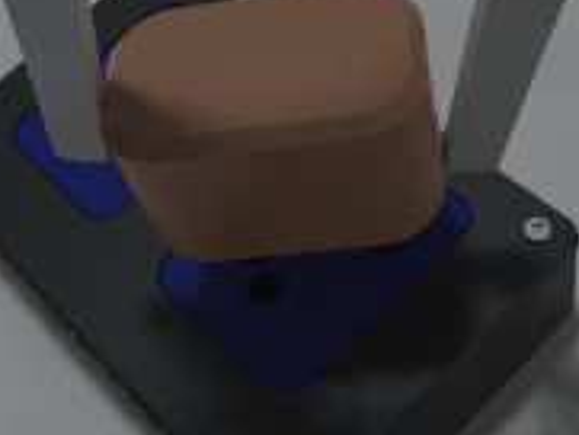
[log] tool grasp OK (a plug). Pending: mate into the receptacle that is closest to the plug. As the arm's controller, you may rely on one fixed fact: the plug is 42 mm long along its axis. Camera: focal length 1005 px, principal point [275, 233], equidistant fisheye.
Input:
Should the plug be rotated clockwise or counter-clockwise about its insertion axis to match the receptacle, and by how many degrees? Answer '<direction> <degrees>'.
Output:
counter-clockwise 44
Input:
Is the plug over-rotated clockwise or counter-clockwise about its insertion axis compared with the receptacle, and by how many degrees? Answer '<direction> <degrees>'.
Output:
clockwise 44
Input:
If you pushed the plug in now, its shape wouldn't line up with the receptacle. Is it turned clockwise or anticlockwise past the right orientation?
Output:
It's turned clockwise past it.
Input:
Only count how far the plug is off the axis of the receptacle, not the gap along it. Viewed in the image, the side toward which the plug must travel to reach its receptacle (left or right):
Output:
Left
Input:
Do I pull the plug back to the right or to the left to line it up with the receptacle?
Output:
left
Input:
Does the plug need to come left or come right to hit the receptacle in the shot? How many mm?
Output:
Left, 1.2 mm
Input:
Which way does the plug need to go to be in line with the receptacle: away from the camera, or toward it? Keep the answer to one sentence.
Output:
It needs to go away from the camera.
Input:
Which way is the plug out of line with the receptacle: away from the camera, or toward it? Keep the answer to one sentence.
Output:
It is out of line toward the camera.
